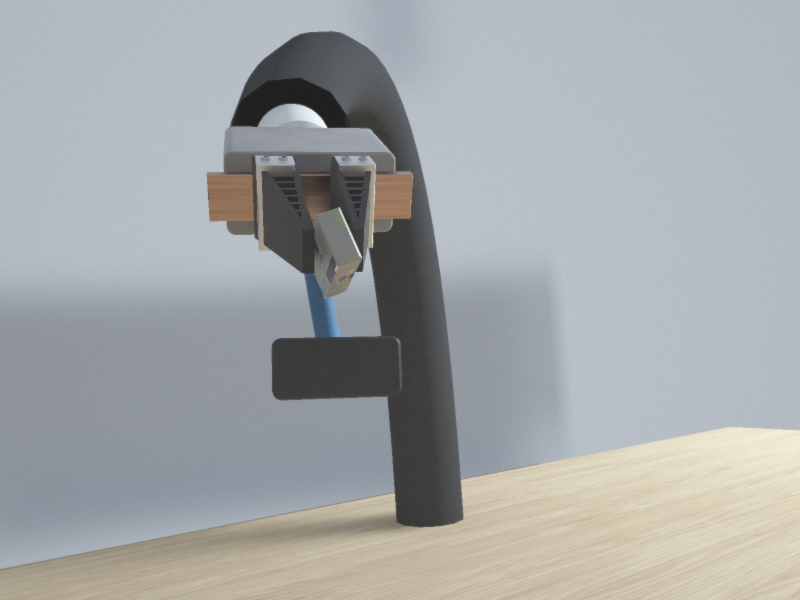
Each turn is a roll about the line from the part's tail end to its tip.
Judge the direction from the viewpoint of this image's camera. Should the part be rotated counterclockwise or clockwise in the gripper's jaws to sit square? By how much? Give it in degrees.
clockwise, 18.9°
